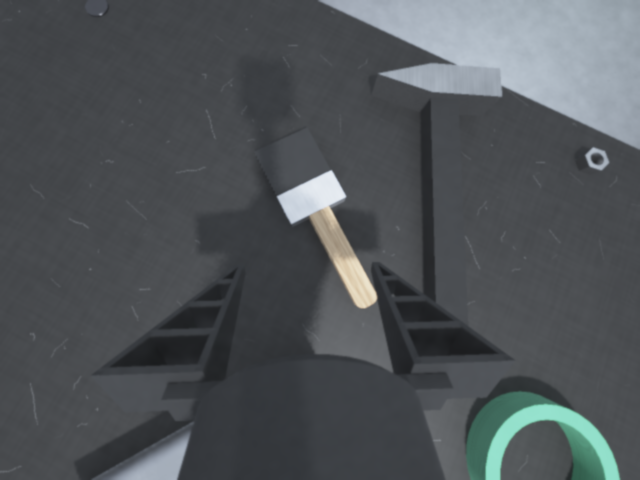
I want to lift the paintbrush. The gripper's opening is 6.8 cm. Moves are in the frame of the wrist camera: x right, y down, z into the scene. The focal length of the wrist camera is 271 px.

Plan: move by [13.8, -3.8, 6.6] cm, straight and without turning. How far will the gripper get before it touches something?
All the way

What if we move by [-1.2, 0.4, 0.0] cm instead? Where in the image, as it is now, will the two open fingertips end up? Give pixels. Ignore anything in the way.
[221, 276] and [348, 274]

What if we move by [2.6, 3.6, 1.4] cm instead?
[296, 327] and [411, 323]
